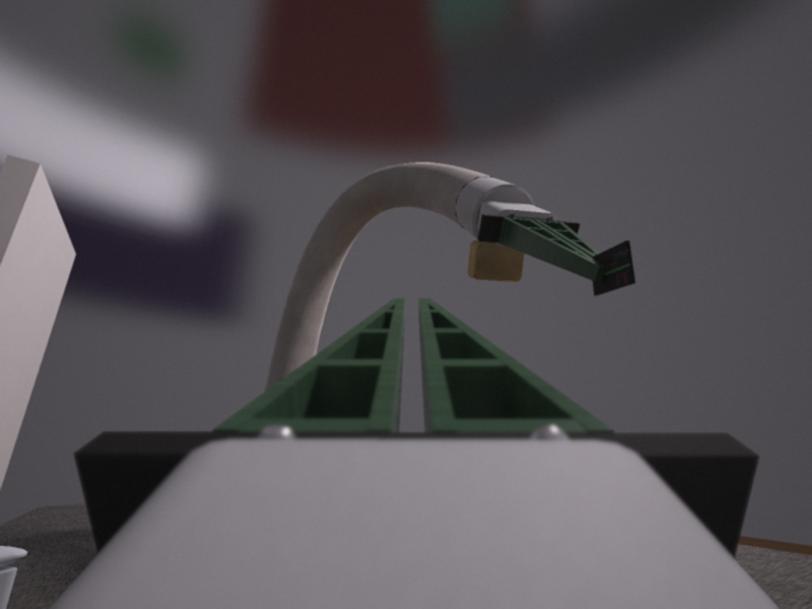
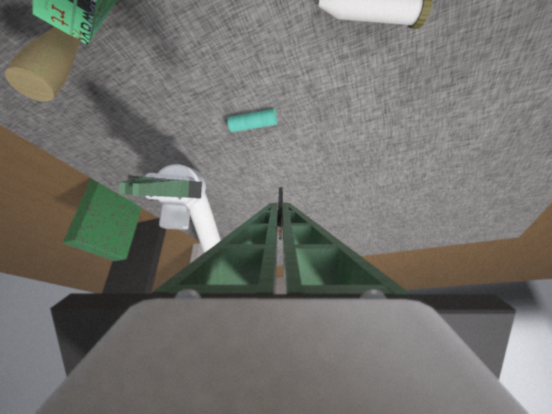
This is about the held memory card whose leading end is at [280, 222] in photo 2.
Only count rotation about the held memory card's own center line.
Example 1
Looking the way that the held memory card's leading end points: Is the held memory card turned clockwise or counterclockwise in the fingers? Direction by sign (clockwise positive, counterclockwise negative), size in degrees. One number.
+2.6
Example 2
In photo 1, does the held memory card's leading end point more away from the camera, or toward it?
toward
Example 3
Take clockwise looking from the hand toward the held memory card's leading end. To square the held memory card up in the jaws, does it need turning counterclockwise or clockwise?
counterclockwise
